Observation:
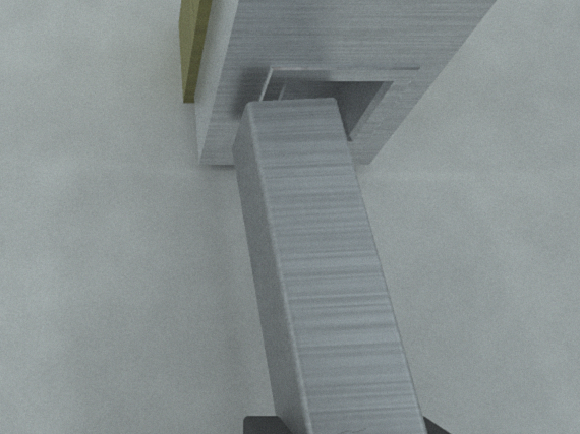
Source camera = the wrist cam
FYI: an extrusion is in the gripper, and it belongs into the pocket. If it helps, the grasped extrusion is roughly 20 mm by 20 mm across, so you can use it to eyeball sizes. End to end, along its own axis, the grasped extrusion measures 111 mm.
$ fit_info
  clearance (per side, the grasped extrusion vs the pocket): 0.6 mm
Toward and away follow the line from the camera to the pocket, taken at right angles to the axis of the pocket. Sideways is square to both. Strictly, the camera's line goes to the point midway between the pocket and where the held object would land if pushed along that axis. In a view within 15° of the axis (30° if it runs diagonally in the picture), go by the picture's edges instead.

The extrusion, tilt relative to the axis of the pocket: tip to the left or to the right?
Left
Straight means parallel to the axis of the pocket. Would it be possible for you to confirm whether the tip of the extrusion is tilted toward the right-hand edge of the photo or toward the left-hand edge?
It is tilted toward the left-hand edge.
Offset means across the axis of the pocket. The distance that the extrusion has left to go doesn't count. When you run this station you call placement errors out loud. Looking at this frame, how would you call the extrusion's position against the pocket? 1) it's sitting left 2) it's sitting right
1
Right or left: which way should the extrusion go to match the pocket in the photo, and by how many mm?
Right, 9.4 mm
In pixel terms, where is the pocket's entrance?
(322, 113)
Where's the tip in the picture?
(280, 126)
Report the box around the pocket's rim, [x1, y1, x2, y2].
[266, 84, 386, 139]
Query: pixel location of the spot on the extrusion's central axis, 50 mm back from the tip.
(326, 339)
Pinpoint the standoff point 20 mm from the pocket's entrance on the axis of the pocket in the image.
(336, 188)
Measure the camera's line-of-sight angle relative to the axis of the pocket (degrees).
56°
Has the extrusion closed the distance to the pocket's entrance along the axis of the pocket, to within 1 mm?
No
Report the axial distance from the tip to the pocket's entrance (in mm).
3.3 mm
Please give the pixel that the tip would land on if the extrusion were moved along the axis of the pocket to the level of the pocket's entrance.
(279, 114)
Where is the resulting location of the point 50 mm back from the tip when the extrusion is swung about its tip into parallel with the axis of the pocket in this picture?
(313, 339)
